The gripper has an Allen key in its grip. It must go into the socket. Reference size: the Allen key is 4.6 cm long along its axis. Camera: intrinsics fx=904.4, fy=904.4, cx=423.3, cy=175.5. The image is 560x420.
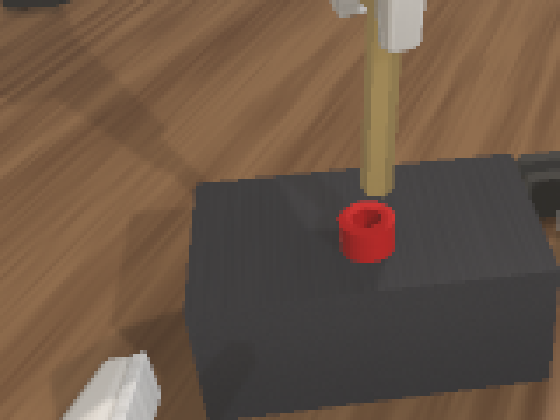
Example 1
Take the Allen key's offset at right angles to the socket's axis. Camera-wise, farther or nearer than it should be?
Farther

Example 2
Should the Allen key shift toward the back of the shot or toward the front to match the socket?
Toward the front

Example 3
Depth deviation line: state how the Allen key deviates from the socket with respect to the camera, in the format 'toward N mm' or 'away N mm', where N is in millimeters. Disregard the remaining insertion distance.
away 3 mm

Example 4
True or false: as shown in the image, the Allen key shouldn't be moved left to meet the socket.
False

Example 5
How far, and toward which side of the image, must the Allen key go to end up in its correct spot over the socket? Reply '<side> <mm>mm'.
left 2mm

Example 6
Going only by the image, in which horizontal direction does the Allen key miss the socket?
Rightward

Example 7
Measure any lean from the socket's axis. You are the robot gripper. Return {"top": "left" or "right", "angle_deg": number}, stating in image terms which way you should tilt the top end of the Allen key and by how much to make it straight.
{"top": "left", "angle_deg": 5}

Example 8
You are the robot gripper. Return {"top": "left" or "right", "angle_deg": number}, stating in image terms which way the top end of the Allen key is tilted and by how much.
{"top": "right", "angle_deg": 5}

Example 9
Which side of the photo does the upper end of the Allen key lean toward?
The right.
